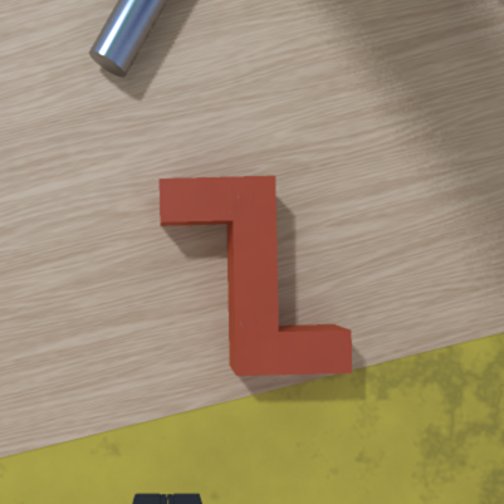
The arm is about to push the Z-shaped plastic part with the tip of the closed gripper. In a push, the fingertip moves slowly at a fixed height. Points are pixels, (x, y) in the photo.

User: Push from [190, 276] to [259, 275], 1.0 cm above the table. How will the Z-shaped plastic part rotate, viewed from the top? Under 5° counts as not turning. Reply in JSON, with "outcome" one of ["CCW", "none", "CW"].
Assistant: {"outcome": "none"}
